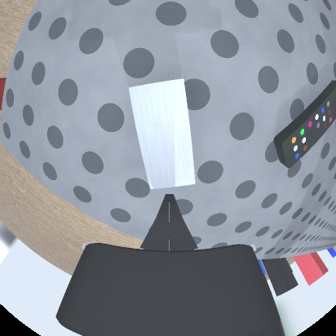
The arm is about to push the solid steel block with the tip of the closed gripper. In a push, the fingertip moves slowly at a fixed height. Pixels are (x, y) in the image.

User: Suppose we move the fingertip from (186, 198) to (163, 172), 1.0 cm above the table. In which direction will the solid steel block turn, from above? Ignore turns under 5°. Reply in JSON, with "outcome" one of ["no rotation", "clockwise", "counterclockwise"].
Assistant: {"outcome": "clockwise"}
